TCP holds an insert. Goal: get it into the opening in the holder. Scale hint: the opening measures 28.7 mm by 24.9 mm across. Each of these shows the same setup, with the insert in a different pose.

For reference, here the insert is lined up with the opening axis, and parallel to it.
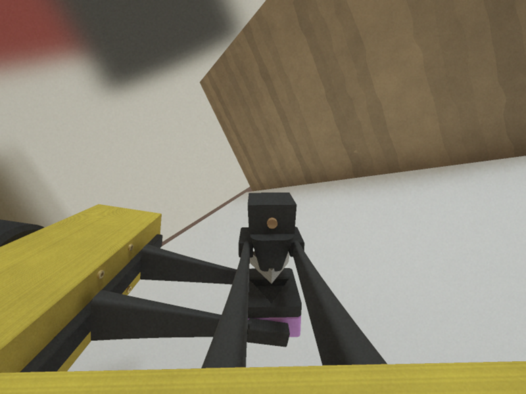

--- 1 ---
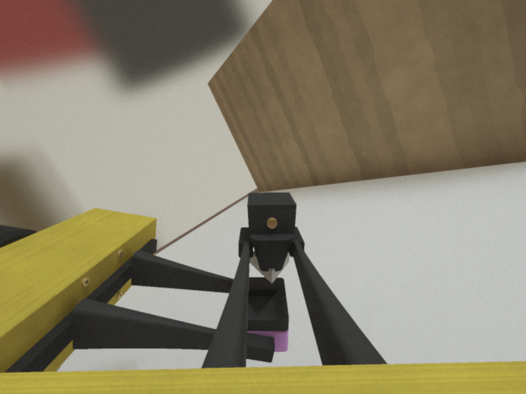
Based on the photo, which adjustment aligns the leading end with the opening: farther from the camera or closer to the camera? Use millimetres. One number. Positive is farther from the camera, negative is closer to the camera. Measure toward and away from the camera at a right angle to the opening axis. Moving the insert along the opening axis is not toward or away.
-6.3
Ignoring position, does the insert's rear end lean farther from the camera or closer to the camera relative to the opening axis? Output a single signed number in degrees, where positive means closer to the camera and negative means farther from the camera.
0.0
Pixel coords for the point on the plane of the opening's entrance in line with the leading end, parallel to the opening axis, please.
[270, 289]

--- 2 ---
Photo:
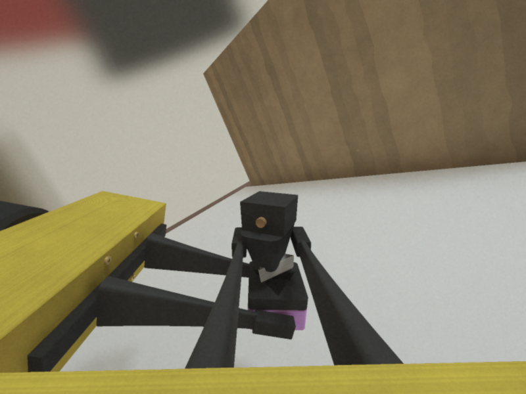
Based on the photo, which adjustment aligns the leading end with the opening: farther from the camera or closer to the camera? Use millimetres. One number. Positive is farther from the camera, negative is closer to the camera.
1.3
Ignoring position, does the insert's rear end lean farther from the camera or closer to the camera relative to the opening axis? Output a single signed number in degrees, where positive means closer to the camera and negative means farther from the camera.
-0.8
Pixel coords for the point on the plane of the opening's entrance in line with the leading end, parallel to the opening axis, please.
[269, 278]
